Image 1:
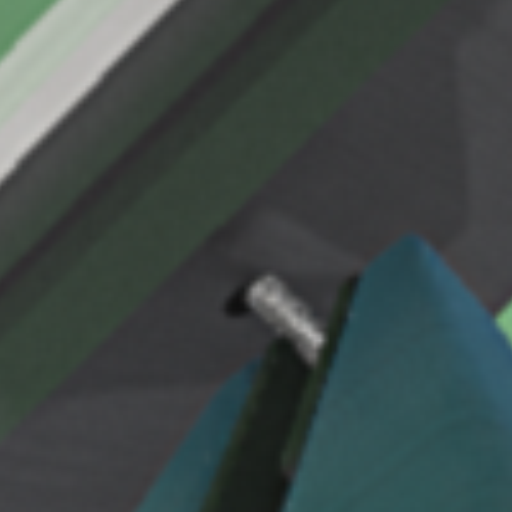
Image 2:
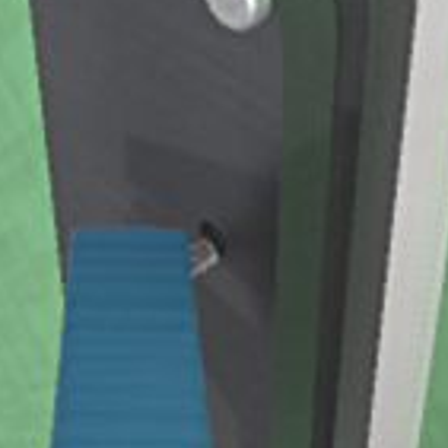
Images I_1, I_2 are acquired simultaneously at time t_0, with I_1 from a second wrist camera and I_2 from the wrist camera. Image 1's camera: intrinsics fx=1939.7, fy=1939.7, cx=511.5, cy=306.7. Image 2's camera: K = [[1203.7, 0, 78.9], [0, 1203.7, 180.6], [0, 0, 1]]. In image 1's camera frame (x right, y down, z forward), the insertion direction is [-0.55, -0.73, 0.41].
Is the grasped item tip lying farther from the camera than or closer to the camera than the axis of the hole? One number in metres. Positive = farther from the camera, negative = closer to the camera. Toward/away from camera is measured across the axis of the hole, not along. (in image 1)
-0.0004
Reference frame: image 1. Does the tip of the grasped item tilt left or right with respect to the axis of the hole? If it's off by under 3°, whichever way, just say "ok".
Left
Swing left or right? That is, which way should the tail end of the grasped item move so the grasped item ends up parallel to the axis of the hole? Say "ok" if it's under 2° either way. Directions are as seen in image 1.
Left
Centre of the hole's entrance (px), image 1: (247, 298)
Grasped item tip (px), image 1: (263, 289)
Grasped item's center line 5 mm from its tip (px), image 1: (302, 329)
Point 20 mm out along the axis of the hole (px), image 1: (381, 494)
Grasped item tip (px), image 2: (209, 249)
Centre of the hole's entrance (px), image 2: (212, 239)
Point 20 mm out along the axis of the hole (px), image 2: (61, 322)
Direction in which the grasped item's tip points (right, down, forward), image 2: [0.80, -0.52, 0.30]
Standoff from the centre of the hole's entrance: 0.0004 m
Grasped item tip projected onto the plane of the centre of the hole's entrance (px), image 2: (211, 248)
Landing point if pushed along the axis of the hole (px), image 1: (260, 286)
